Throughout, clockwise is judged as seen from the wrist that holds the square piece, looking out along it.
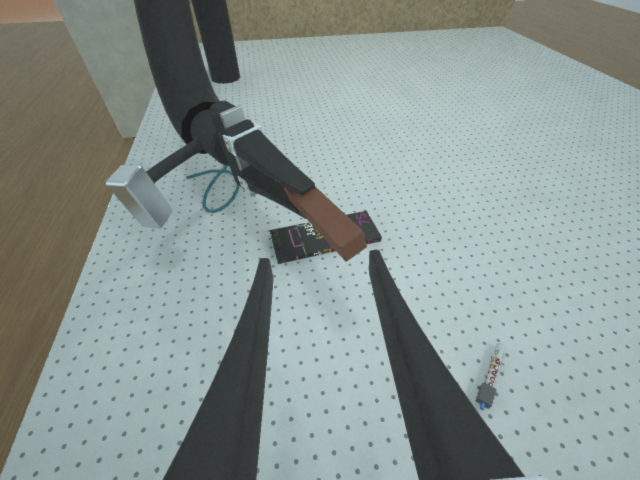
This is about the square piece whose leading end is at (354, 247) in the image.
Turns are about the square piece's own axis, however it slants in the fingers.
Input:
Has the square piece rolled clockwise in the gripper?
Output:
yes
